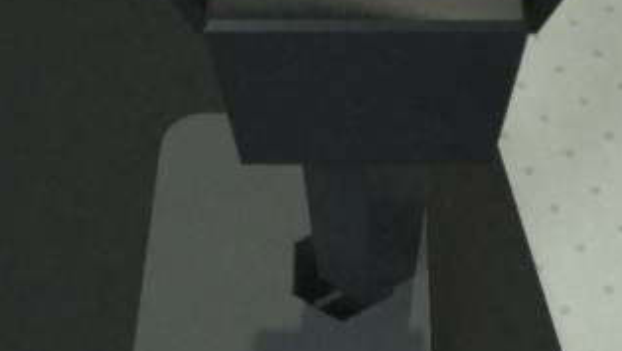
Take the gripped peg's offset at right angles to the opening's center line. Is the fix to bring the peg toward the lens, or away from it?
Toward the lens, 3.4 mm.
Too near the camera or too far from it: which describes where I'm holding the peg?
Too far from it.
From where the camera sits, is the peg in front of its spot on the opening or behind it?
behind
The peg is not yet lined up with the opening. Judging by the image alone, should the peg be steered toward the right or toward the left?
Toward the left
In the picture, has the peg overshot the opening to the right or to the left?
It has overshot to the right.
